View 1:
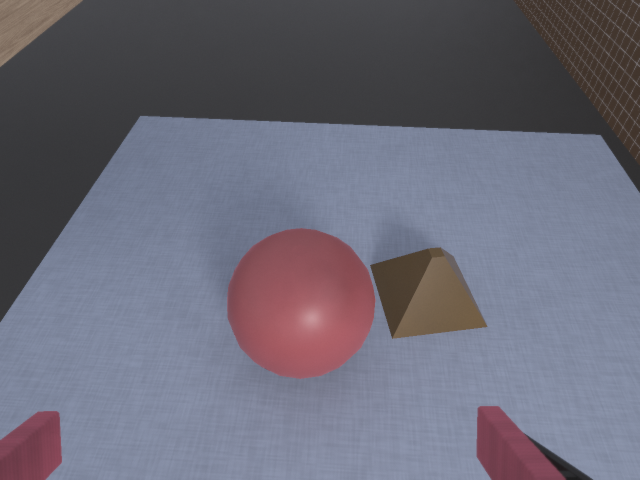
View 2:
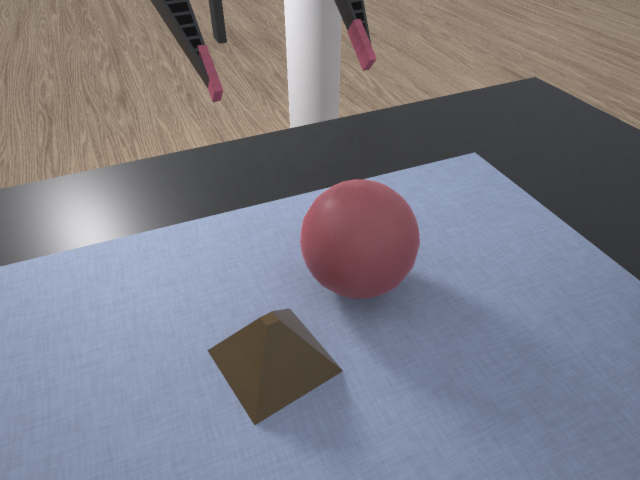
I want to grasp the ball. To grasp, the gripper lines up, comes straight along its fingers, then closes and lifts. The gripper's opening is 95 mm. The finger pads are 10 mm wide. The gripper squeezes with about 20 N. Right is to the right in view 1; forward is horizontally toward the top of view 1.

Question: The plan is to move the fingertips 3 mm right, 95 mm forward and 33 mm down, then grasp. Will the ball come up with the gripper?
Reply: No

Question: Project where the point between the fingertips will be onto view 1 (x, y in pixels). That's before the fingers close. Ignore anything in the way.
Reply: [299, 244]

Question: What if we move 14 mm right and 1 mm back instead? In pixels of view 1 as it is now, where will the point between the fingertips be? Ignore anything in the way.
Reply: [330, 438]

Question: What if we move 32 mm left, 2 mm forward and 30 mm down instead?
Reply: [164, 473]
